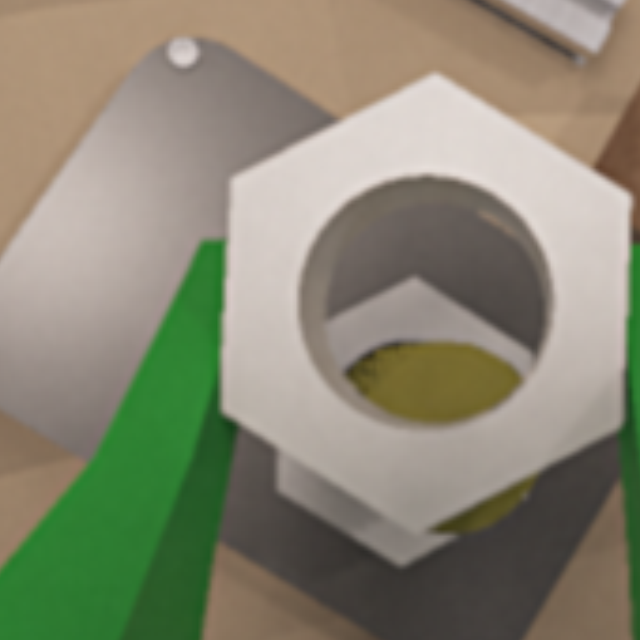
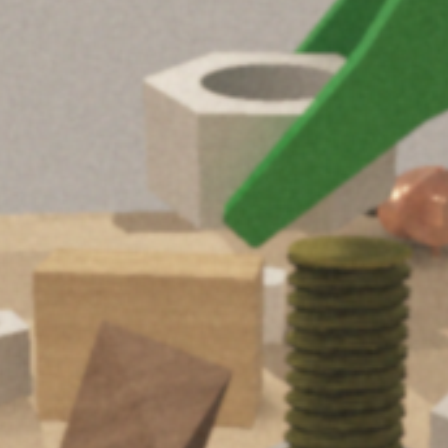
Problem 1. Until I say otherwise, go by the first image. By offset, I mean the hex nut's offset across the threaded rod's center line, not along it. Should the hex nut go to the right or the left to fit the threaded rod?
It should go to the right.
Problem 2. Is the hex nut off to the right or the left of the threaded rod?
It's off to the left.
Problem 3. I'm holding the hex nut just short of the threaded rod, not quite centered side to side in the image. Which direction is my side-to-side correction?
Rightward.
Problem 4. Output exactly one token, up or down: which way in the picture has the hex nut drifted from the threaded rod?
up
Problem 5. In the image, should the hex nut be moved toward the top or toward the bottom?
Bottom
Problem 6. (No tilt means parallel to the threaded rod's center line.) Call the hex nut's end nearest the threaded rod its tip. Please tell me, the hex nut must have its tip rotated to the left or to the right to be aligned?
To the left.
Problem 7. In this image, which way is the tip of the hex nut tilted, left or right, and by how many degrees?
Right, 10.6 degrees
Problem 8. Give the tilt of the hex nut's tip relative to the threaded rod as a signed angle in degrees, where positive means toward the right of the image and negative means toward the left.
+10.6°
